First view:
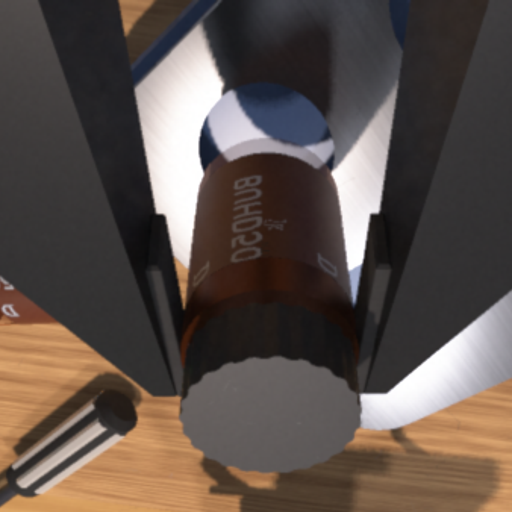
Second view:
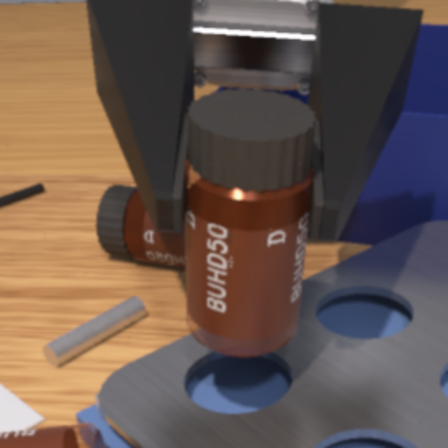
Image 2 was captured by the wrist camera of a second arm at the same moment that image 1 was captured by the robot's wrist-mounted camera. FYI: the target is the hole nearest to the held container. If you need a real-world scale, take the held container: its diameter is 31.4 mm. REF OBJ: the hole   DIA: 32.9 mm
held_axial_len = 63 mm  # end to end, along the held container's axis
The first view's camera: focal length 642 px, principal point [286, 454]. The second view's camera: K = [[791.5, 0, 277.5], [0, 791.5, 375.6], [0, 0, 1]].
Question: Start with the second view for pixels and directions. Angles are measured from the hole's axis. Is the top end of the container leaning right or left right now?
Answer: Right
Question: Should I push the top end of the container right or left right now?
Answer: Left
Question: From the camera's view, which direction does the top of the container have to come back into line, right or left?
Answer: Left
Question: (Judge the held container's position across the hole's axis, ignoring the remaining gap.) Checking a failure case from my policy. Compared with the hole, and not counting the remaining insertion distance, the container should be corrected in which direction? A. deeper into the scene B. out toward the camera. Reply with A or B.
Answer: A
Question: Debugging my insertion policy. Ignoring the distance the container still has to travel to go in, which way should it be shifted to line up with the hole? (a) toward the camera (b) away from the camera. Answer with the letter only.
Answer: b
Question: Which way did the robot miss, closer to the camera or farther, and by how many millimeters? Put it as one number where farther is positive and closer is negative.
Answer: -1 mm
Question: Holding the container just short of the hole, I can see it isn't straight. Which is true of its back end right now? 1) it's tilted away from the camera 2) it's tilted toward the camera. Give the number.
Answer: 2
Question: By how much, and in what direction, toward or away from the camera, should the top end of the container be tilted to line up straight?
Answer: 4° away from the camera
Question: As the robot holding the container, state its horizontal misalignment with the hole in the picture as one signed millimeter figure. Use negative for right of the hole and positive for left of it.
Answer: -2 mm
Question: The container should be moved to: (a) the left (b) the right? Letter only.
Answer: a
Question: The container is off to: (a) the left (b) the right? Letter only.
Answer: b
